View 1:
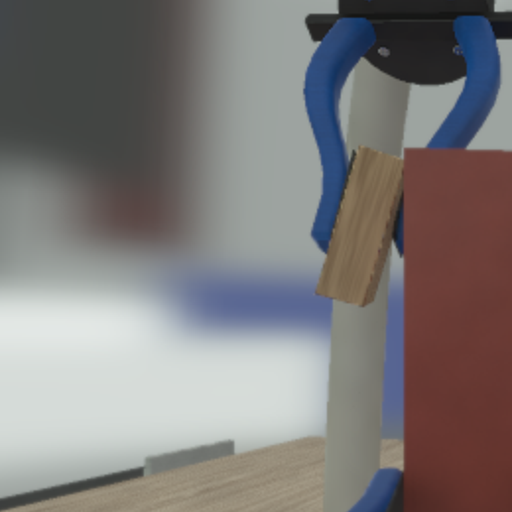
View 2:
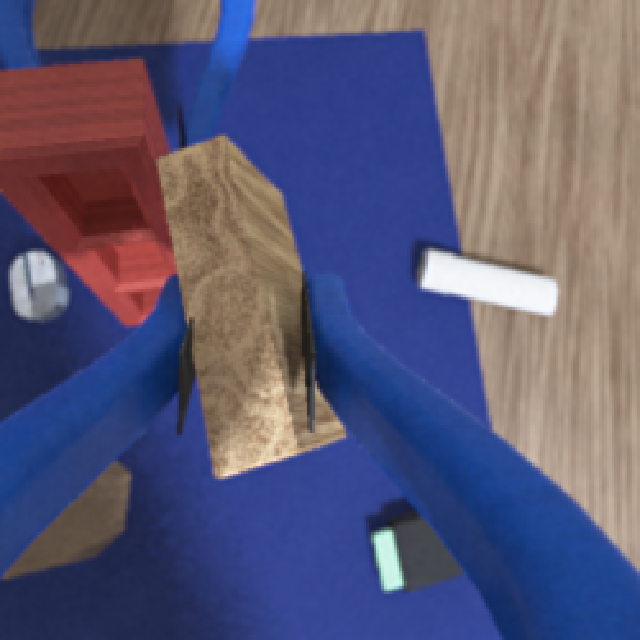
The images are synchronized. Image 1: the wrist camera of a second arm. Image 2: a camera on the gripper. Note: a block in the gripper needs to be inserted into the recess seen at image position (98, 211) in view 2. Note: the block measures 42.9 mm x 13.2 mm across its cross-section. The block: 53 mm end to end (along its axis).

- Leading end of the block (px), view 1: x=361, y=225
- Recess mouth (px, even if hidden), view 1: x=469, y=295
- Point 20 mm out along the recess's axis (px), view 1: x=470, y=293
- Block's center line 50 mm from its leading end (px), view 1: x=371, y=240
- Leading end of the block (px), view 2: x=226, y=177
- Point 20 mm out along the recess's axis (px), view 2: x=97, y=302
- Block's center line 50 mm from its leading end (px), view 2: x=286, y=437
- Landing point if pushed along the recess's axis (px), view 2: x=225, y=166
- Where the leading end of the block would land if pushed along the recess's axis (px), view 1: x=359, y=225
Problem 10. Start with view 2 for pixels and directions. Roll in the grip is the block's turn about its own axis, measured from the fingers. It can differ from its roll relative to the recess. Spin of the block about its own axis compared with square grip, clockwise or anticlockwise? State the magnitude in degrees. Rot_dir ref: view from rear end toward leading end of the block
Anticlockwise, 15.8 deg
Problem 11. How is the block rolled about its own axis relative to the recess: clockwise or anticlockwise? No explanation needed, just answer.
Anticlockwise
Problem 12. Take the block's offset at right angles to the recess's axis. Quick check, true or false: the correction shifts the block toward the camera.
False
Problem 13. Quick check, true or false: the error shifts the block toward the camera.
True
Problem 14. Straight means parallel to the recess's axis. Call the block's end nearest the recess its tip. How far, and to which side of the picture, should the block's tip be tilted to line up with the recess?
7.9° to the right
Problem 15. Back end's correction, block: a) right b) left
b
